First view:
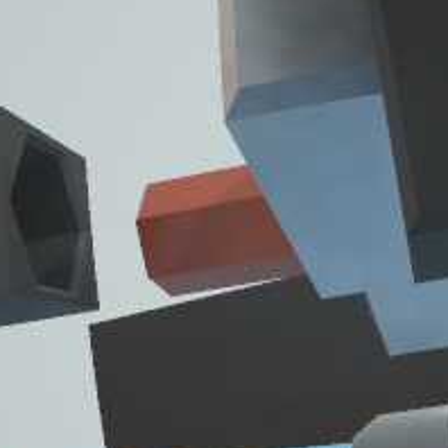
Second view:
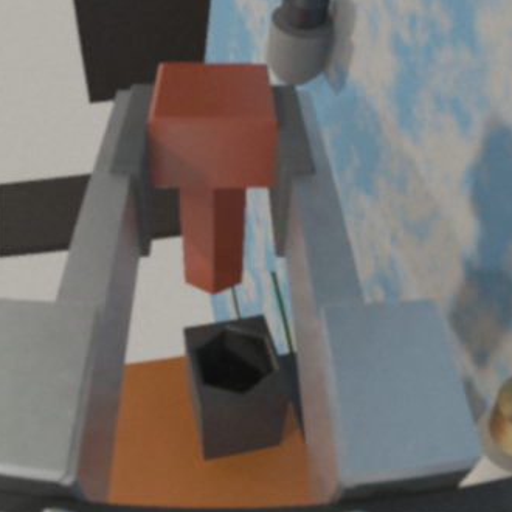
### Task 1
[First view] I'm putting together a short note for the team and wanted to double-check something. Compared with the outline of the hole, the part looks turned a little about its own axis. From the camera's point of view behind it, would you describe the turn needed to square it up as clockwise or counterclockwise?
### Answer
Counterclockwise
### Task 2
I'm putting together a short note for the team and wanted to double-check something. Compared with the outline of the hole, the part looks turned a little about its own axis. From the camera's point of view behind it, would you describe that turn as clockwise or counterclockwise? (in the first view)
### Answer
Clockwise
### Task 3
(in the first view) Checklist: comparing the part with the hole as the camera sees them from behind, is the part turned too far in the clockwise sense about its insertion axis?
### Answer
Yes
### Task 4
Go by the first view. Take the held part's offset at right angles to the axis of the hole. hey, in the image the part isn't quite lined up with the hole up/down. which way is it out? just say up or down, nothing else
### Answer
down
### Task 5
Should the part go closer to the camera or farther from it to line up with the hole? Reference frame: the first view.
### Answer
Closer
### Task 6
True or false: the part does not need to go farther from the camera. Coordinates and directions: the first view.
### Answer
True
